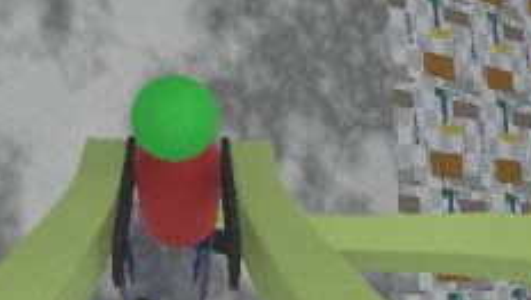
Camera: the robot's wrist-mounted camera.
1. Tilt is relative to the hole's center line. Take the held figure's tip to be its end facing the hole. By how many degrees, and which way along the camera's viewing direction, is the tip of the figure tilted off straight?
10° away from the camera
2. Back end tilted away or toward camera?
toward
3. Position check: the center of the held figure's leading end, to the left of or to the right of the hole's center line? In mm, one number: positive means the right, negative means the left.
3.3
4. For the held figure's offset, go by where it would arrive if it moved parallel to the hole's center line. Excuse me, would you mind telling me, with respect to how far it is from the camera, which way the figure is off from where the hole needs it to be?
Too far from the camera
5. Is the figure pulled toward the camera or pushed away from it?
pushed
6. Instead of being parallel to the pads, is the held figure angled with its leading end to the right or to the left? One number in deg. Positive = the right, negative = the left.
2
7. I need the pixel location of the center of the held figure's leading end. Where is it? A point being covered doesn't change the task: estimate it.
(179, 212)
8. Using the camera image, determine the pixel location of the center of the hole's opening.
(163, 233)
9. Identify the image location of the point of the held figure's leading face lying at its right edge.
(216, 211)
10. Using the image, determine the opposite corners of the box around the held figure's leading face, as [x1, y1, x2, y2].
[143, 179, 216, 245]
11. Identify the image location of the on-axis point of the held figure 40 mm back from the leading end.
(175, 124)
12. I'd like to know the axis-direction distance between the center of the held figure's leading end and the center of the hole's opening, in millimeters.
5.0 mm
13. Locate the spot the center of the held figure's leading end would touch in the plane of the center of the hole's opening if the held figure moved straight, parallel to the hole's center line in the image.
(179, 224)
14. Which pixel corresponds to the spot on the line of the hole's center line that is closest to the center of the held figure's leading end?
(163, 221)
